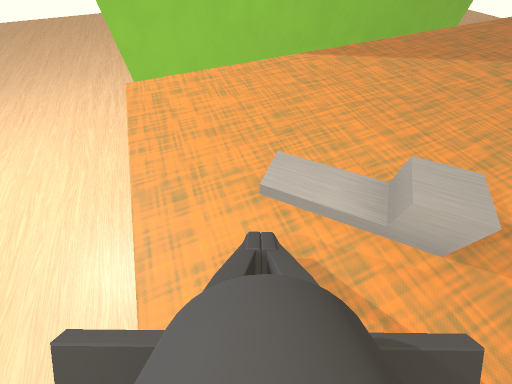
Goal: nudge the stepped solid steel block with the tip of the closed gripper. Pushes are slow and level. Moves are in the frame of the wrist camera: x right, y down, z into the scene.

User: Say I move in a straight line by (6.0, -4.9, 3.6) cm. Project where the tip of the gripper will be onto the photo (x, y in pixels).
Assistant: (323, 183)

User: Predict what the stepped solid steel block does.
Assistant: It slides, and turns clockwise by about 20° (seen from above).

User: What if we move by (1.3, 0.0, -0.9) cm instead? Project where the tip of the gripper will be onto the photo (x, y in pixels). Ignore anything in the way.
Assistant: (278, 248)

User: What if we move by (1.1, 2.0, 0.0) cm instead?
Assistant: (275, 271)
